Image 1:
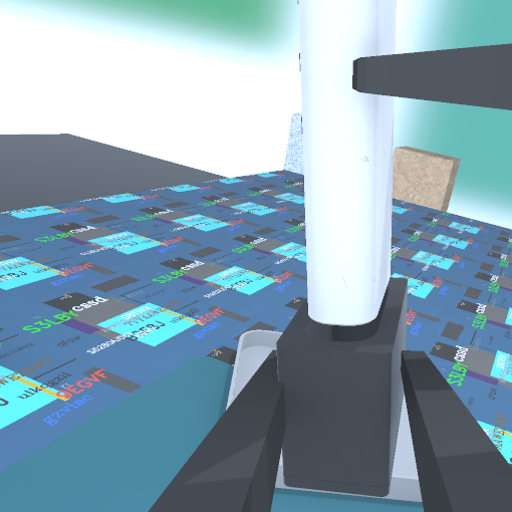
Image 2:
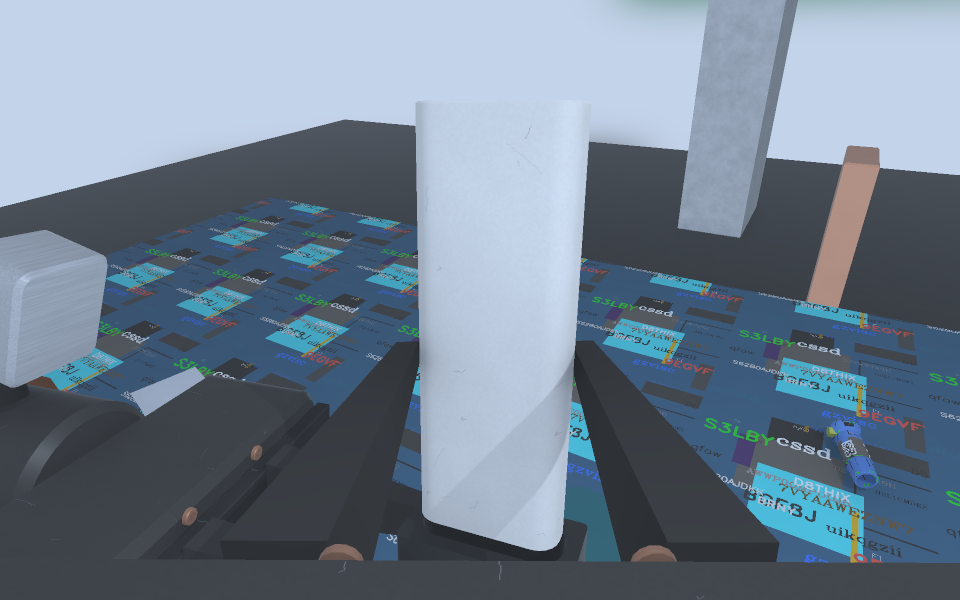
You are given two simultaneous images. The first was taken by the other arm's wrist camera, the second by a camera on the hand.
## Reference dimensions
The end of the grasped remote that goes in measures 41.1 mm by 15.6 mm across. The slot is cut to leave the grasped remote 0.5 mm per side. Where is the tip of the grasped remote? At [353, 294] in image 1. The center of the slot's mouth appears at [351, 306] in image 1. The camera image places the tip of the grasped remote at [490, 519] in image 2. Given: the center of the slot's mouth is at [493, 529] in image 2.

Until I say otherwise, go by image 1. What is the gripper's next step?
Move the grasped remote 0.5 mm left and 0.7 mm farther from the camera. Then push it straight in.

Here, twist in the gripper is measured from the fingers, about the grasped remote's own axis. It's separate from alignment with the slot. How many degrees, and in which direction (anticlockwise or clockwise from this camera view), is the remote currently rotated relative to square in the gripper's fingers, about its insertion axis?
20.0°, clockwise
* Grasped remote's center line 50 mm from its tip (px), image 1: [352, 78]
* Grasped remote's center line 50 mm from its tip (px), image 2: [494, 358]
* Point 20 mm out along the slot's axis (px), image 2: [494, 469]
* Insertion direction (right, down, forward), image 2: [-0.01, 0.96, 0.28]
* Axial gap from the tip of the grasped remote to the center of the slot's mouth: 3.6 mm
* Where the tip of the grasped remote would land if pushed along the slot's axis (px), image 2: [490, 530]
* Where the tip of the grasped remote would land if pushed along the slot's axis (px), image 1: [353, 307]
